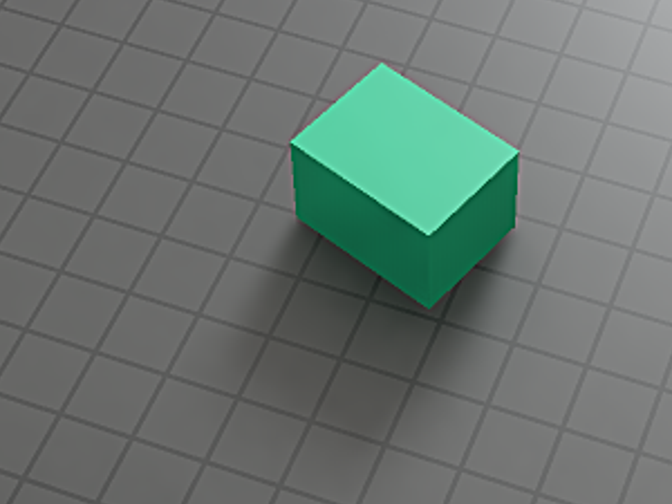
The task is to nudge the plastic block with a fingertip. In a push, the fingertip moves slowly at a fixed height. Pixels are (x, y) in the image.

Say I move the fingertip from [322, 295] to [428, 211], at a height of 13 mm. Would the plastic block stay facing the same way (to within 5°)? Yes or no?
No
